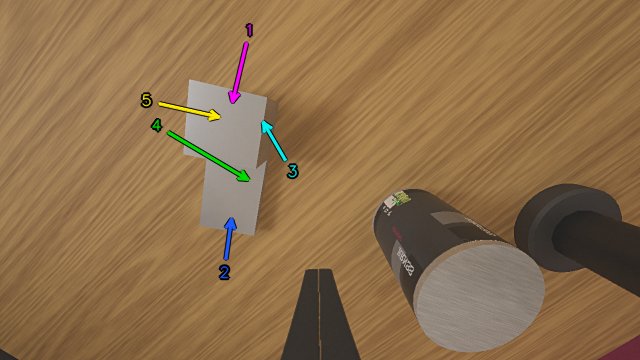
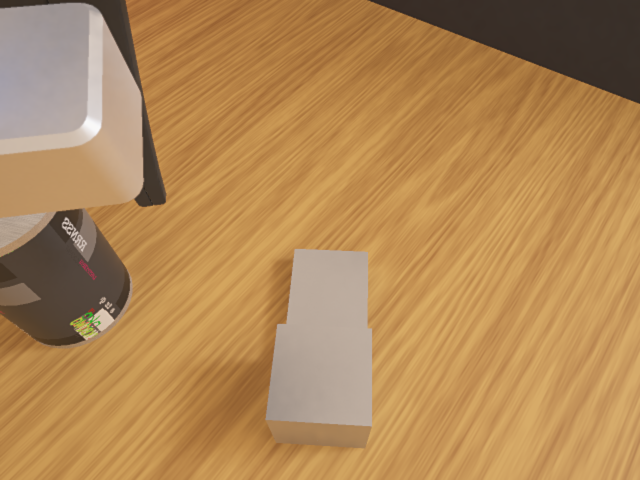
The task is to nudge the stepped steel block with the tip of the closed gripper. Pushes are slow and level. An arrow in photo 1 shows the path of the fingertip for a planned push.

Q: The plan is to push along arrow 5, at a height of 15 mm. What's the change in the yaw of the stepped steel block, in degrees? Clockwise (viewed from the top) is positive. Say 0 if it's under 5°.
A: 11
